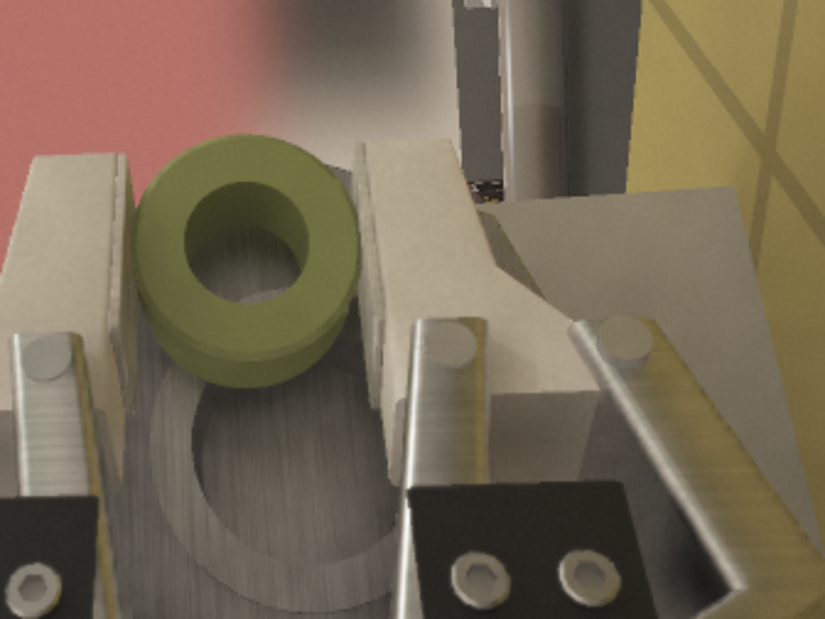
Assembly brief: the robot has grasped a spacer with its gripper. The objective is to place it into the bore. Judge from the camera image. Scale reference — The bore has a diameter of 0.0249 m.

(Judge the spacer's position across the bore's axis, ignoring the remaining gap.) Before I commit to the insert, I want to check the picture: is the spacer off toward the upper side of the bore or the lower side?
It's off toward the upper side in the picture.
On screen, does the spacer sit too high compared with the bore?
Yes
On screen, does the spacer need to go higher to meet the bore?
No
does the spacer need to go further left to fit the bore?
no
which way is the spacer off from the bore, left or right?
left
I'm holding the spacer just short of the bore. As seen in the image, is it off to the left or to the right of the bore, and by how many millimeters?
To the left, 6.2 mm
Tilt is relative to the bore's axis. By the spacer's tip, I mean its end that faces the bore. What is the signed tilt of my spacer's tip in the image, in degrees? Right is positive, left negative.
-2°
